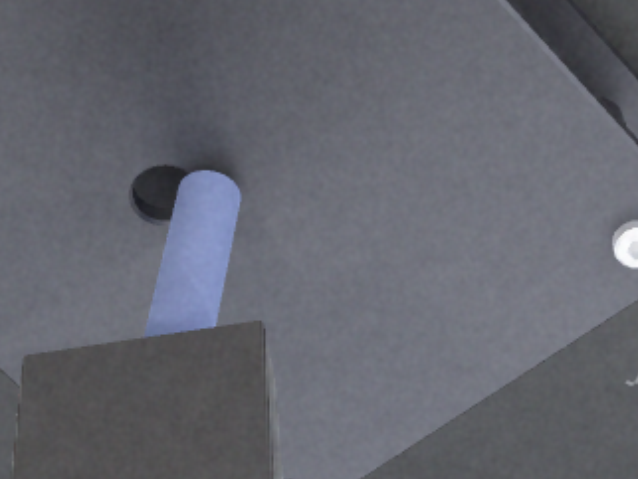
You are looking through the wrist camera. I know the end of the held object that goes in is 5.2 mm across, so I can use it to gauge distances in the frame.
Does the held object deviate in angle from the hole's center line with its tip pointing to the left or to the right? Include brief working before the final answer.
Tip at [210, 190]
10 mm back along its center line: [191, 276]
If it were straight, that would be at [213, 263]
The difference has a component of 21.9 px to the left
At about 12.62 px/mm, that's 21.9 / 12.62 = 1.7 mm
Its back end leans asin(1.7 / 10) = 10° that way, so its tip points to the right
So: right
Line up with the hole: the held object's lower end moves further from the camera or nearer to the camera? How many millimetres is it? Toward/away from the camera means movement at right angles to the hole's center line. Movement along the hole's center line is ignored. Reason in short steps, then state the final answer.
Tip at [210, 190], hole at [165, 195]
Gap along the axis ≈ 0.6 mm
Pushed straight in, it lands at [210, 186]
Its miss has a component of 8.2 px nearer to the camera
Scale that way ≈ 9.96 px/mm
Offset = 8.2 / 9.96 = 0.8 mm
So: further, 0.8 mm
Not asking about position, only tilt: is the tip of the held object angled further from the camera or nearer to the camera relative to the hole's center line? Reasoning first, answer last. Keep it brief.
If it were straight, the held object would be seen about 35° from end-on
It's seen about 44° from end-on
Its back end leans 44 - 35 = 9° further from the camera, so its tip points nearer to the camera
So: nearer
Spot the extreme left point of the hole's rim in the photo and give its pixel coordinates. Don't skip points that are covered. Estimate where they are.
[132, 196]
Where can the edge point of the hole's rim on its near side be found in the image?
[164, 168]
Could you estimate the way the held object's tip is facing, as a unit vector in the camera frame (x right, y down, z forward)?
[0.17, -0.54, 0.82]
